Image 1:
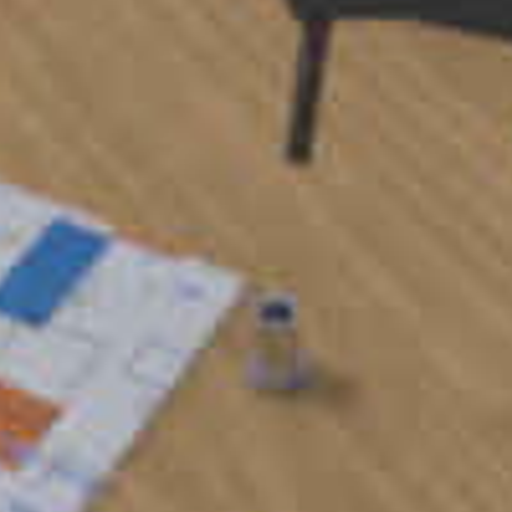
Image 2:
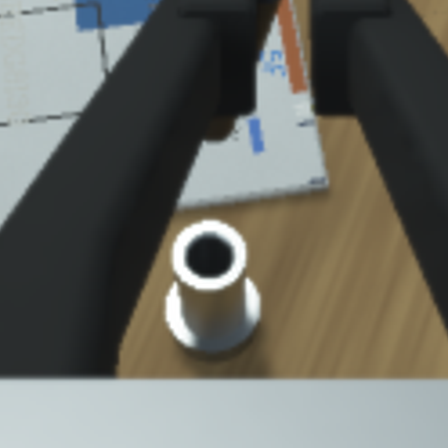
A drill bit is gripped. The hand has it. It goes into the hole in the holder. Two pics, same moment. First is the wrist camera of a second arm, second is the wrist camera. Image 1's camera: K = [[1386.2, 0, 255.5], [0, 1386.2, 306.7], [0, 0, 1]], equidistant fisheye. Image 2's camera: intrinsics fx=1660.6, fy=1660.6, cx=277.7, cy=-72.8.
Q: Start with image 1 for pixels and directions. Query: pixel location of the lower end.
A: (297, 160)

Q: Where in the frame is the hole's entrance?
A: (276, 309)

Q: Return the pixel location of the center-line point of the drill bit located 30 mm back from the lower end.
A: (316, 33)

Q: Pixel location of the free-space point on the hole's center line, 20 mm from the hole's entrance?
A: (276, 250)

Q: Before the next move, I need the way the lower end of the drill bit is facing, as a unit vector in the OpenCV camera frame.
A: [-0.10, 0.76, 0.64]

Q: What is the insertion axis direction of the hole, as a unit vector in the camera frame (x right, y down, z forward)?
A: [0.02, 0.65, 0.76]

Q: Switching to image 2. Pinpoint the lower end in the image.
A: (212, 125)

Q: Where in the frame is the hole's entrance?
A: (209, 255)

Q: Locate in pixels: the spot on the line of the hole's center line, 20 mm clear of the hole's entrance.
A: (205, 196)

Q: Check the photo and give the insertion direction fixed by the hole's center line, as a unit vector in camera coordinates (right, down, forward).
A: [0.00, 0.59, 0.81]

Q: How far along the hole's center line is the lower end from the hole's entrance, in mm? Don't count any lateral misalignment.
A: 48.2 mm

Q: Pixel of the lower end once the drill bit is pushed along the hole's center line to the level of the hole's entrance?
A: (221, 280)

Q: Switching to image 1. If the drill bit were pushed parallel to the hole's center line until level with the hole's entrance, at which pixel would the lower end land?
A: (296, 313)

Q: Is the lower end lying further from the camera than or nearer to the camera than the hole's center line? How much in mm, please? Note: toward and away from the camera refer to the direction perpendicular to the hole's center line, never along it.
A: nearer, 1.0 mm

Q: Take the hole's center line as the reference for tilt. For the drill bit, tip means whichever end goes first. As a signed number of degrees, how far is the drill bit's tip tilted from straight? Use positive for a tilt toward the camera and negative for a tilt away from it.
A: +9°

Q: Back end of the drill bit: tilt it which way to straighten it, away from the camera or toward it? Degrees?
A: Toward the camera, 9°

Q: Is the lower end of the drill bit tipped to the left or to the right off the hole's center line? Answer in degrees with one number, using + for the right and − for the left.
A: -7

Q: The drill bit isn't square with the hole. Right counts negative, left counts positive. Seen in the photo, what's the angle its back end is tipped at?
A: -7°

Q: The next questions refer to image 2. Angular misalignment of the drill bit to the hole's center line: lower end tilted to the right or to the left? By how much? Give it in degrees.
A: Hard to tell from this view: probably between 49° left and 5° right. A closer look or another angle would help.
